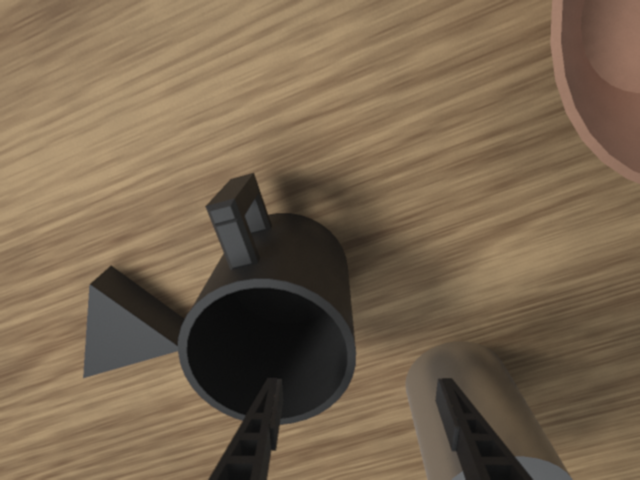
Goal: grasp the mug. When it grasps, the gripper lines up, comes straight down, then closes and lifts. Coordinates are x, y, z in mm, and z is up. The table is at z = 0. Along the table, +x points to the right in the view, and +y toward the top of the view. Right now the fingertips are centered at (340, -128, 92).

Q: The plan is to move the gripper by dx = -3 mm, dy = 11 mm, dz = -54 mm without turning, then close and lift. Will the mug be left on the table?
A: No

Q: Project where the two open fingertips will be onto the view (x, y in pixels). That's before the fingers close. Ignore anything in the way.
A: (287, 291) and (404, 291)

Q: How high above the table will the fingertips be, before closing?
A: 38 mm

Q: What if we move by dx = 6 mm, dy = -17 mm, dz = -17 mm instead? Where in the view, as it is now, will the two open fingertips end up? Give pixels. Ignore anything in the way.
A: (301, 391) and (435, 391)

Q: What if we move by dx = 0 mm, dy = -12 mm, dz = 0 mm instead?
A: (283, 414) and (432, 414)

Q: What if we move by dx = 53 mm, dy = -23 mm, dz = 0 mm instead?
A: (418, 436) and (565, 437)

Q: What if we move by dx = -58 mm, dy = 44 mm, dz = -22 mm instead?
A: (134, 256) and (281, 255)
